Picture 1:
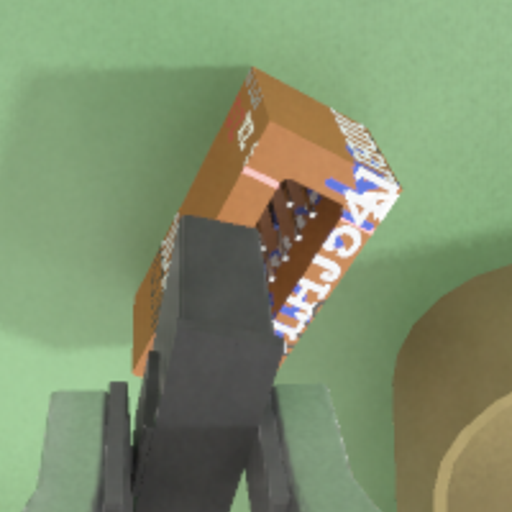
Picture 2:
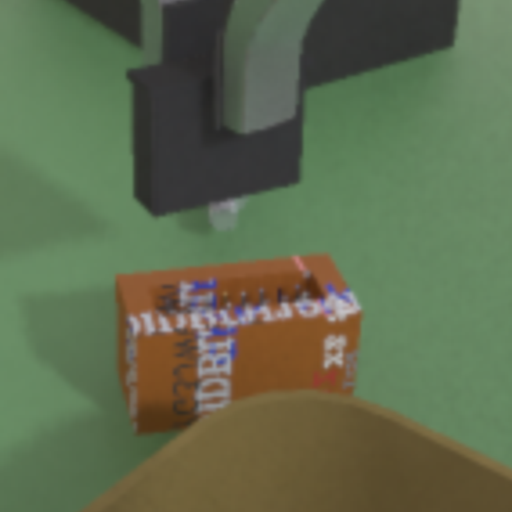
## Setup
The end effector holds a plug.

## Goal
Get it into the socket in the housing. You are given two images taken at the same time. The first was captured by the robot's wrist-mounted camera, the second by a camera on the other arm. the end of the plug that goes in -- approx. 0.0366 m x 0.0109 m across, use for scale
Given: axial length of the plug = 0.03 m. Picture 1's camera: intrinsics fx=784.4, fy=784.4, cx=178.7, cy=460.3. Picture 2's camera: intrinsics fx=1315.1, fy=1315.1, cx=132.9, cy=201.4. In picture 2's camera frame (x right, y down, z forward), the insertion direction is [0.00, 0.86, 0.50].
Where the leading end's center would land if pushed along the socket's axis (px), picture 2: [214, 264]
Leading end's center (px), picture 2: [217, 190]
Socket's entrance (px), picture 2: [236, 292]
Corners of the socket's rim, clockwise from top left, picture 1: [284, 175], [348, 207], [233, 382], [176, 360]
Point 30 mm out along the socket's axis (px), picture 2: [241, 173]
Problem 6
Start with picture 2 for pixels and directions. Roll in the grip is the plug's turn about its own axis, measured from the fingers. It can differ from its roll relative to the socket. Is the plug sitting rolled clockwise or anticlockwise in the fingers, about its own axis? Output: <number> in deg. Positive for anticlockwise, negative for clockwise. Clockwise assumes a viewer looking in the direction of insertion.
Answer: -12
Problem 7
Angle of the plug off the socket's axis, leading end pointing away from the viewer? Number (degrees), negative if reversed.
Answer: -2
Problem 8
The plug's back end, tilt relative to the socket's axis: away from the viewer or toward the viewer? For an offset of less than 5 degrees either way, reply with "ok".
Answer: ok
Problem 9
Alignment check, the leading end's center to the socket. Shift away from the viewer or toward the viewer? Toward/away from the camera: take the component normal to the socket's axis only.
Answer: Toward
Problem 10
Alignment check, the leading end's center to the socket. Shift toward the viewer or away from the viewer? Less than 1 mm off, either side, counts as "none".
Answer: Toward
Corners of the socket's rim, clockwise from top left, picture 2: [147, 287], [310, 269], [326, 298], [158, 317]
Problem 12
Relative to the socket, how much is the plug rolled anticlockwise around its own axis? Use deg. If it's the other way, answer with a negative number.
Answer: 15
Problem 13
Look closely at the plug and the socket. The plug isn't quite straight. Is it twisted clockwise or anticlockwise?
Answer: anticlockwise
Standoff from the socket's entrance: 19.3 mm
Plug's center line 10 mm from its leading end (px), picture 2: [218, 149]
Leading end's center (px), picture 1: [192, 337]
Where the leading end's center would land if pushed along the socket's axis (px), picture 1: [187, 272]
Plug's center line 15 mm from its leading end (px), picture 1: [192, 398]
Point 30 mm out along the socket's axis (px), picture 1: [277, 398]
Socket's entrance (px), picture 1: [256, 289]
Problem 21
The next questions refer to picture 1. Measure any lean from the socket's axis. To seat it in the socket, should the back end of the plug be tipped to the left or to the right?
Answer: right
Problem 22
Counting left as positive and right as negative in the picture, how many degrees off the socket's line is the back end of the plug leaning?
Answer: 2°
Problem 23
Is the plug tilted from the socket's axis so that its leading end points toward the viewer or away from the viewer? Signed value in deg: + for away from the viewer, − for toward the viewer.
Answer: 1
